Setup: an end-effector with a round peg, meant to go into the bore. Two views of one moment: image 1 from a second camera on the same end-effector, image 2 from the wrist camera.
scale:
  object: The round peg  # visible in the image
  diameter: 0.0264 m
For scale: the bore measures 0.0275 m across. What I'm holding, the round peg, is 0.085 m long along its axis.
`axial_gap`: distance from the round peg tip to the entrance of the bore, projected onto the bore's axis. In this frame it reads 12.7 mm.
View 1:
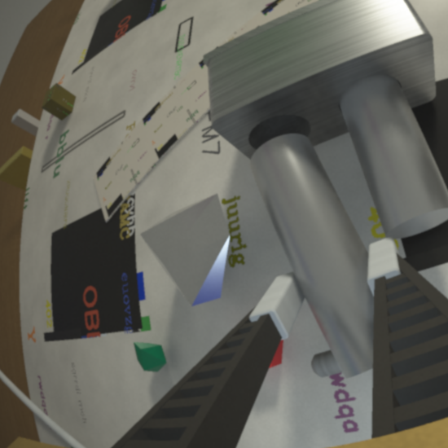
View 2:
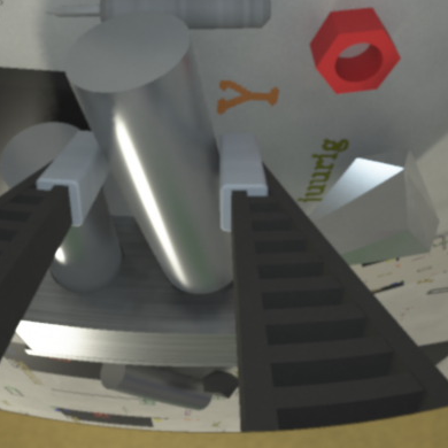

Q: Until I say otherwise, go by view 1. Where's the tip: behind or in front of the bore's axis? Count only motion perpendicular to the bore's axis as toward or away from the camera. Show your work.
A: View 1: tip at (281, 155), bore at (279, 134)
View 2: tip at (202, 257), bore at (203, 263)
Let g be the gap along the axis, d the offset away from view 1's camera, and s the offset to the right in view 1
s ≈ -1.5 mm
In view 1 it looks 8.3 mm out along the axis: 0.83 g + 0.56 d = 8.3
In view 2 it looks 2.1 mm out along the axis: 0.47 g + 0.83 d + 0.31 s = 2.1
Solving: g = 12.8 mm, d = -4.2 mm
=> In front

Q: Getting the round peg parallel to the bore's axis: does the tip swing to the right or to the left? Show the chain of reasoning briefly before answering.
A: Tip at (281, 155)
50 mm back along its center line: (333, 268)
If it were straight, that would be at (312, 277)
The difference has a component of 22.3 px to the right
At about 2.87 px/mm, that's 22.3 / 2.87 = 7.8 mm
Its tail end leans asin(7.8 / 50) = 9° that way, so its tip points to the left
=> Right

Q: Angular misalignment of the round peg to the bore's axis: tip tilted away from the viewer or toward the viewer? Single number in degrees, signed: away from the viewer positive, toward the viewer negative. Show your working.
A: Tip at (281, 155)
50 mm back along its center line: (333, 268)
If it were straight, that would be at (312, 277)
The difference has a component of 1.2 px toward the viewer
At about 0.51 px/mm, that's 1.2 / 0.51 = 2.4 mm
Its tail end leans asin(2.4 / 50) = 3° that way, so its tip points away from the viewer
=> 3

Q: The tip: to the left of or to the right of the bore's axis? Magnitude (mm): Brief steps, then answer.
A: Tip at (281, 155), bore at (279, 134)
Gap along the axis ≈ 12.7 mm
Pushed straight in, it lands at (275, 130)
Its miss has a component of 3.5 px to the left
Scale that way ≈ 2.35 px/mm
Offset = 3.5 / 2.35 = 1.5 mm
=> 1.5 mm left

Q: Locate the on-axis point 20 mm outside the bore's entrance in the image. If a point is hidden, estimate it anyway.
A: (289, 175)

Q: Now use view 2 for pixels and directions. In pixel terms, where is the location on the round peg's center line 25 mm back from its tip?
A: (186, 216)

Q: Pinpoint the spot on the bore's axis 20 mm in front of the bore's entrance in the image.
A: (201, 234)

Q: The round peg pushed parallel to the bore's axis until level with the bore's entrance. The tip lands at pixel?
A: (203, 274)

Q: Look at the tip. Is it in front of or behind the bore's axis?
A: In front

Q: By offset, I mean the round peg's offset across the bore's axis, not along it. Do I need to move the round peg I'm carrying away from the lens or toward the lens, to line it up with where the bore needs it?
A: I need to move it away from the lens.
